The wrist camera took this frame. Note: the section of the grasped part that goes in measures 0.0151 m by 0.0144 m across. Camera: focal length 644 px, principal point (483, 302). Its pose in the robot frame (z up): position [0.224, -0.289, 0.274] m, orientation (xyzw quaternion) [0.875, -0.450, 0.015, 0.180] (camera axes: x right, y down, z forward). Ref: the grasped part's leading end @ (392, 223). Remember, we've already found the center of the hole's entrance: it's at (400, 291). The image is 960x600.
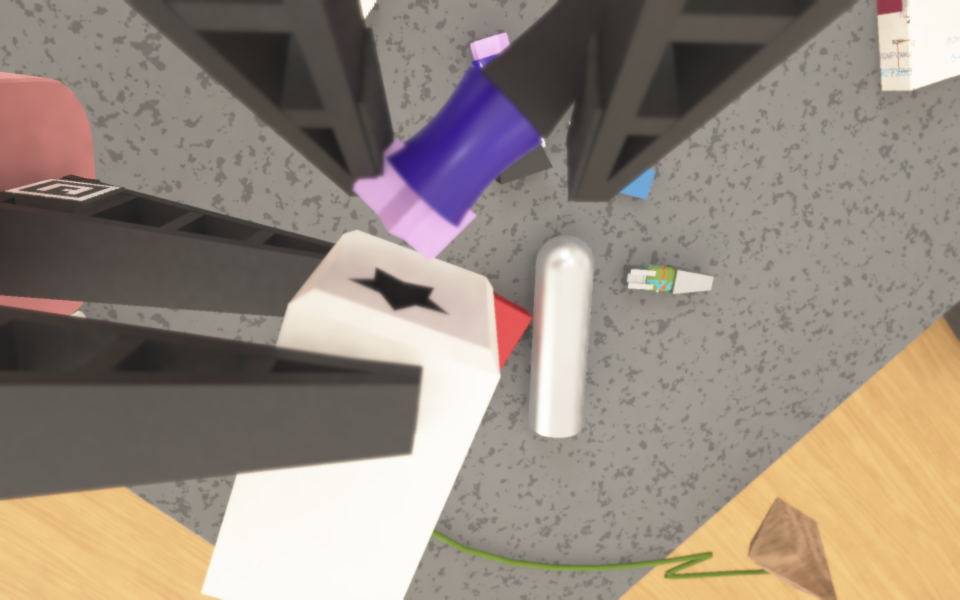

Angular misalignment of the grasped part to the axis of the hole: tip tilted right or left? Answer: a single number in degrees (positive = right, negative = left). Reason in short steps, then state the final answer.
Tip at (392, 223)
30 mm back along its center line: (541, 68)
If it were straight, that would be at (465, 12)
The difference has a component of 91.5 px right
At about 7.5 px/mm, that's 91.5 / 7.5 = 12.2 mm
Its back end leans asin(12.2 / 30) = 24° that way, so its tip points left
=> -24
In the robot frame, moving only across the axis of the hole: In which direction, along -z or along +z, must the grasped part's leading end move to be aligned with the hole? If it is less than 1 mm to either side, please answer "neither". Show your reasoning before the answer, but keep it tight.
Move right ≈ 4.5 mm, along [0.27, -0.95, 0.14]
Move to the far side ≈ 2.4 mm, along [0.13, -0.10, -0.99]
z: 4.5 × 0.14 + 2.4 × -0.99 = -1.7 mm
=> -z
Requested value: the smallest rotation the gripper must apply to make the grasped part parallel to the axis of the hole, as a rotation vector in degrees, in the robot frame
[-2, -1, 24]
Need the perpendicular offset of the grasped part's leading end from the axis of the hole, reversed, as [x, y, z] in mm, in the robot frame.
[1.5, -4.5, -1.8]
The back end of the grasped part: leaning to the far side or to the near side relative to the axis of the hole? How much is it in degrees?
Far side, 4°
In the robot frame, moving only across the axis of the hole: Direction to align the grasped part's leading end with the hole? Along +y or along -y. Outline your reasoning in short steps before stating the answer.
Move right ≈ 4.5 mm, along [0.27, -0.95, 0.14]
Move to the far side ≈ 2.4 mm, along [0.13, -0.10, -0.99]
y: 4.5 × -0.95 + 2.4 × -0.1 = -4.5 mm
=> -y
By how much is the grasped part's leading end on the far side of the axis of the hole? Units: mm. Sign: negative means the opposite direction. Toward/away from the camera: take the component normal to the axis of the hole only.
-2.4
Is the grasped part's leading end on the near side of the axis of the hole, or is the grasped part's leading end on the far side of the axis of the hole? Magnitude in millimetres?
Near side, 2.4 mm
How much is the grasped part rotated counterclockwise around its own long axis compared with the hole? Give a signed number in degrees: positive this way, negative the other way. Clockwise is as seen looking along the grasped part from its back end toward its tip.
0
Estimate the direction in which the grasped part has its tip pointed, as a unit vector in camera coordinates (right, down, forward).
[-0.71, 0.69, 0.16]
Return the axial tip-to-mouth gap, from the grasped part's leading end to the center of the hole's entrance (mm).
10.4 mm
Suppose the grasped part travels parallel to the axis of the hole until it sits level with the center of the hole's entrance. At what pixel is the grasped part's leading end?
(370, 286)
